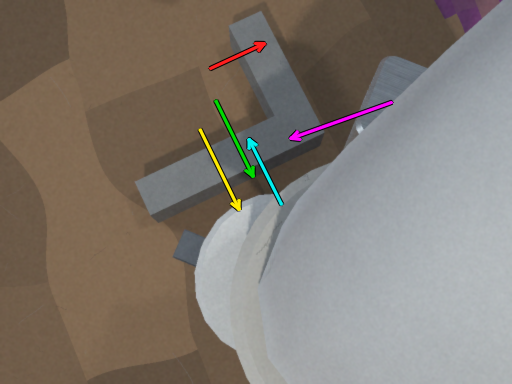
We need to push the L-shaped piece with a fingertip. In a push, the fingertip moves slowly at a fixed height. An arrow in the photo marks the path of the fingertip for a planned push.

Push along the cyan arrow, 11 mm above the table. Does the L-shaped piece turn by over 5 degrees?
No.

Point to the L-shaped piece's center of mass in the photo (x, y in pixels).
[244, 129]
